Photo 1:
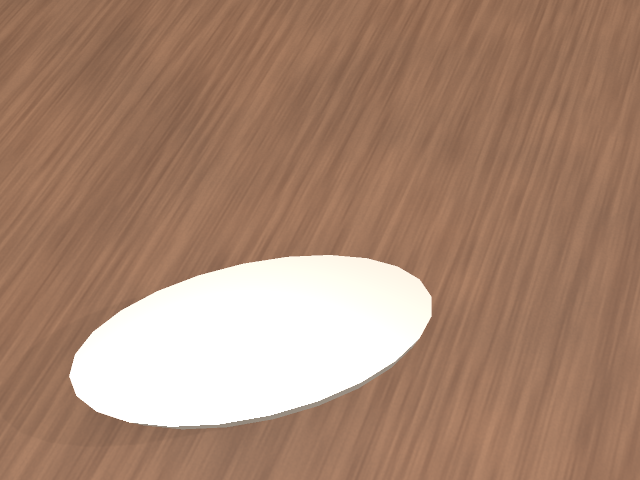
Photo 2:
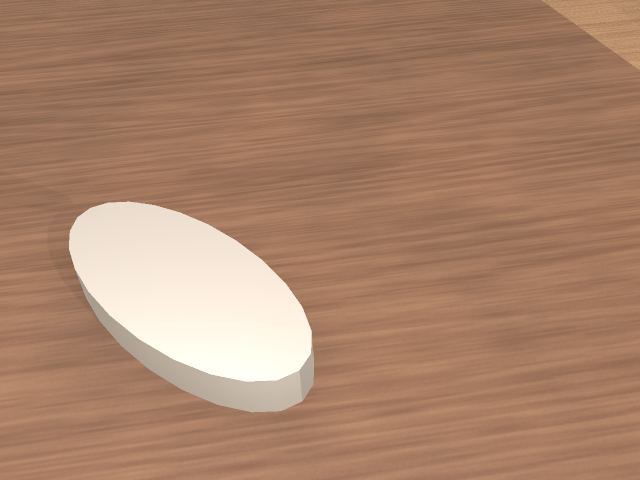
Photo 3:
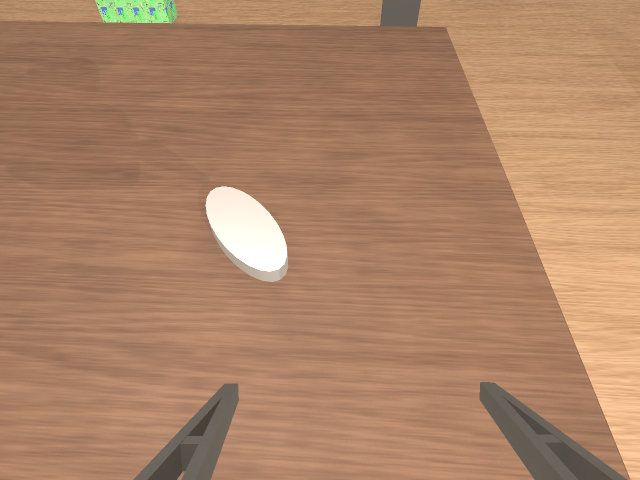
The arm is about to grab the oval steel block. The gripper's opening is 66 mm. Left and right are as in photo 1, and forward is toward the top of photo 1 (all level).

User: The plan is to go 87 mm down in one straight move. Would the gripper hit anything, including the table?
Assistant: No
